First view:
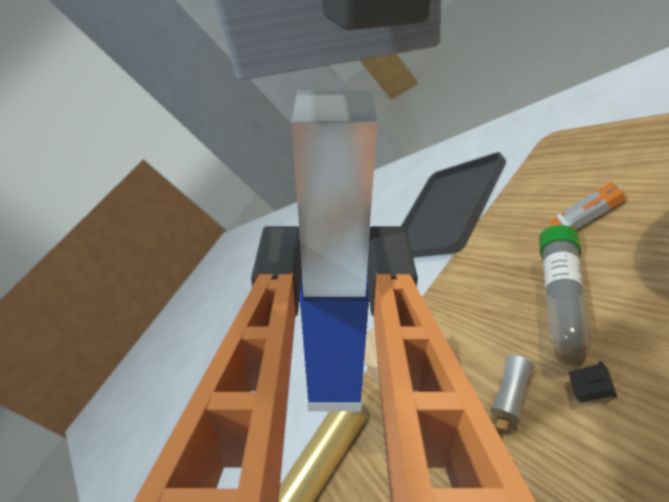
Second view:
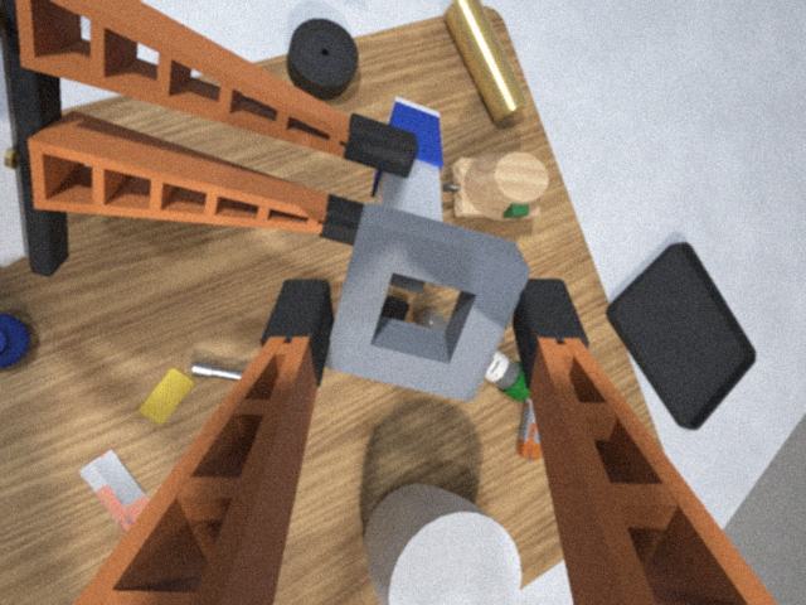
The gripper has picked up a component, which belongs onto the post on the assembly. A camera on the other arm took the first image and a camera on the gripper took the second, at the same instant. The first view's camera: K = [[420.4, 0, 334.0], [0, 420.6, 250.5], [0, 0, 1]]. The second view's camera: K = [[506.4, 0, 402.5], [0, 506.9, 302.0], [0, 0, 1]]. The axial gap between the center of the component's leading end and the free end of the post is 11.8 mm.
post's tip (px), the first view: (334,105)
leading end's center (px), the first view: (332,34)
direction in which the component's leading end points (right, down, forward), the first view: [0.14, 0.73, 0.67]
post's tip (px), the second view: (400,259)
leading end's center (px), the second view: (420,291)
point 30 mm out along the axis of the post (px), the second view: (395,338)
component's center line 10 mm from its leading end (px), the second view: (421,313)
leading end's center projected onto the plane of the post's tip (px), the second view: (420,263)
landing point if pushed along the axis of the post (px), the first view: (332,96)
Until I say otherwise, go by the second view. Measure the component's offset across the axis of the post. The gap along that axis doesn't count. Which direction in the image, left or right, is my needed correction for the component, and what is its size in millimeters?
Left, 4.9 mm
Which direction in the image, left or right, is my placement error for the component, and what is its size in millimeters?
Right, 4.9 mm
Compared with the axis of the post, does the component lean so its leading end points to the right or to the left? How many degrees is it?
left, 1 deg
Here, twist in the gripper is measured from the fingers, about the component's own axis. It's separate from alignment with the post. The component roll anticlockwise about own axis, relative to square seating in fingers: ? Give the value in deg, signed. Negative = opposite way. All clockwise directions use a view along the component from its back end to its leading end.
-17
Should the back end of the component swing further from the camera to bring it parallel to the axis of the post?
yes
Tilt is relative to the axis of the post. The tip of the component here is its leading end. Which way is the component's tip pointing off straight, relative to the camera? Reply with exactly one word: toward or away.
away
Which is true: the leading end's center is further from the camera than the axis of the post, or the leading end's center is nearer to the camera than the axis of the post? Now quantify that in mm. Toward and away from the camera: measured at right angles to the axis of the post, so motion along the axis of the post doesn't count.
further, 1.1 mm
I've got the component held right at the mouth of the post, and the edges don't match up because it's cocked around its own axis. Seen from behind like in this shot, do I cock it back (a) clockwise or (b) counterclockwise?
a
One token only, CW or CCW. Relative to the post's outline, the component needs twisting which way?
CW
